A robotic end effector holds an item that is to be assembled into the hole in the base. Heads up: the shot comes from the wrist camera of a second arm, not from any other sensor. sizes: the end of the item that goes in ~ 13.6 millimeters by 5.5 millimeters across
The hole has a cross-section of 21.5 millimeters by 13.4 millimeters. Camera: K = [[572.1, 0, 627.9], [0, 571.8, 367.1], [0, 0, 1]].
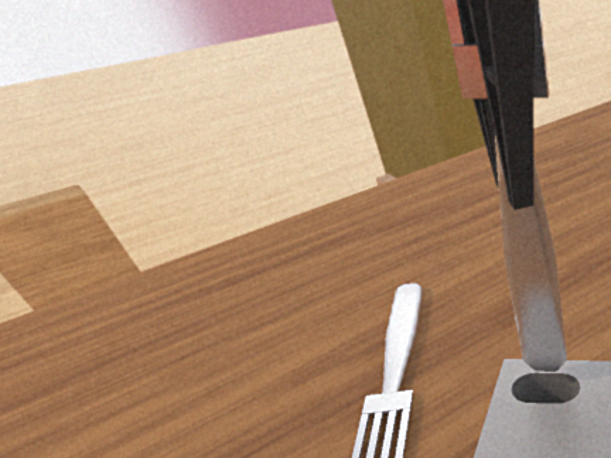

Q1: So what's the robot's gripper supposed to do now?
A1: It's lined up and straight, so guide it straight in.
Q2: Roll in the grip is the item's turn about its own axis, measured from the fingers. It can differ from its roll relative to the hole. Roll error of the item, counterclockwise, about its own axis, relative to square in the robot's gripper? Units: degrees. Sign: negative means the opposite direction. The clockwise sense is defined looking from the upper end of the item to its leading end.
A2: -29
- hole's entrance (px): (545, 387)
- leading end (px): (546, 367)
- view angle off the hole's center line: 46°
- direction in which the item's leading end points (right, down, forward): [0.01, 0.73, 0.68]
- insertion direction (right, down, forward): [0.01, 0.73, 0.68]
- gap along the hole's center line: 6.0 mm
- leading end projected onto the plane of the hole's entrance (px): (548, 381)
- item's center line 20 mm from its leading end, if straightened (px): (538, 316)
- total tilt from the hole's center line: 0°
